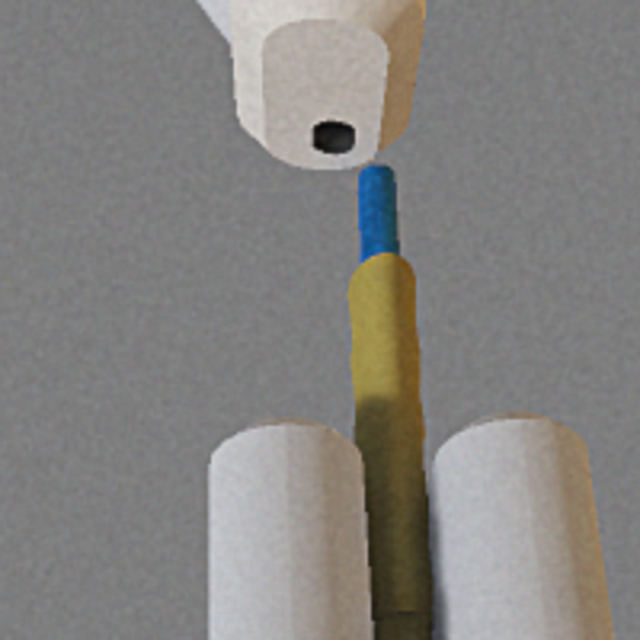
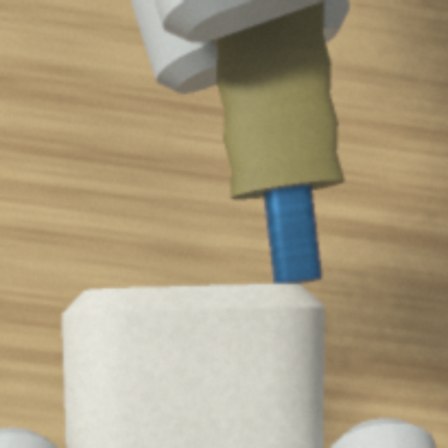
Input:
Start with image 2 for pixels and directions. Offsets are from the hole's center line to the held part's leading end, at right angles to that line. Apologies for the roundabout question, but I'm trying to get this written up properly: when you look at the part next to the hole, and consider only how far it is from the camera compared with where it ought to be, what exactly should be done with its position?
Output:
Move it closer to the camera

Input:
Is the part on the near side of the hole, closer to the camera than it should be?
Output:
No

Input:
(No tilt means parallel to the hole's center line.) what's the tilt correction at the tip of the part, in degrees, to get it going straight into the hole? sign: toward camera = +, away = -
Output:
-4°

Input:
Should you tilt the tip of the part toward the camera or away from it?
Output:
away

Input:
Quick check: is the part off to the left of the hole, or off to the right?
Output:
It's off to the right.

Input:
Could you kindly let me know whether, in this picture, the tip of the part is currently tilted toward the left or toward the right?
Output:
The tip is tilted toward the right.
